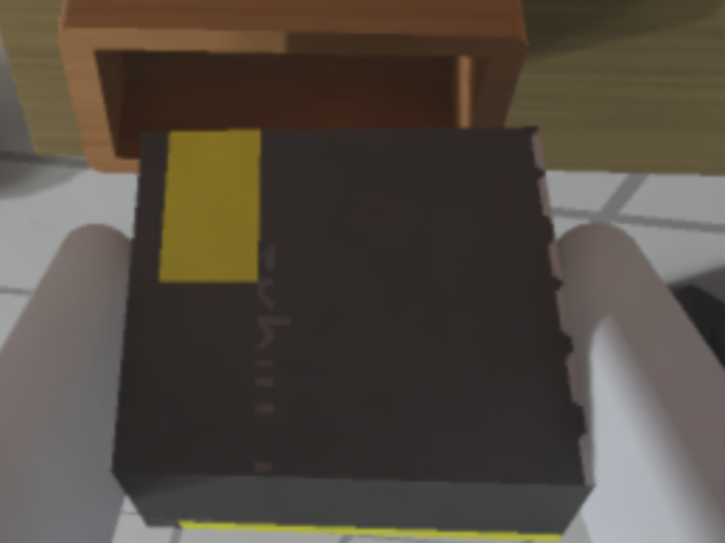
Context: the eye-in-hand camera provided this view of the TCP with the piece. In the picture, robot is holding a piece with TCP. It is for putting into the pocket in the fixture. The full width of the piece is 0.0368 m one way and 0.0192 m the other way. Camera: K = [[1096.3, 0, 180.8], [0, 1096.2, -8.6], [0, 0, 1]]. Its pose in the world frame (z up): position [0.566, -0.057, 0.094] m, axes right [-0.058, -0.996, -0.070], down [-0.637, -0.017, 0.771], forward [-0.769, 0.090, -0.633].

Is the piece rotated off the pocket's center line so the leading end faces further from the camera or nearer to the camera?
nearer
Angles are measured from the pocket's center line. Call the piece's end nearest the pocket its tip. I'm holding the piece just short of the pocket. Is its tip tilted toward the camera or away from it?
Toward the camera.
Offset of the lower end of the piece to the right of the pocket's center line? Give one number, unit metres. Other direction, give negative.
0.0051
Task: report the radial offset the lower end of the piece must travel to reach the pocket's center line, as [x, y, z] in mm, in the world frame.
[0.0, 5.1, 0.0]
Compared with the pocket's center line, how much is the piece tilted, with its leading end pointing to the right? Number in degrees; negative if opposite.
-1
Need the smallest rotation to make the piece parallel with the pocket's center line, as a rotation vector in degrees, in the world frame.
[-1, 2, 0]
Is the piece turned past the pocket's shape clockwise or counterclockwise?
counterclockwise
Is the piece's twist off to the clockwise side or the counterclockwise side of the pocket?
counterclockwise
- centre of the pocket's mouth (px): (286, 112)
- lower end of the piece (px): (336, 177)
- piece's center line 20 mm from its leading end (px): (342, 377)
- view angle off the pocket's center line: 57 degrees
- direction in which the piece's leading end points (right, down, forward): [0.06, -0.79, 0.61]
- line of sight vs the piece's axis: 62 degrees
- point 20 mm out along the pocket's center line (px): (284, 290)
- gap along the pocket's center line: 0.0077 m
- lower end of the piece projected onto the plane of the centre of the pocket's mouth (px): (335, 113)
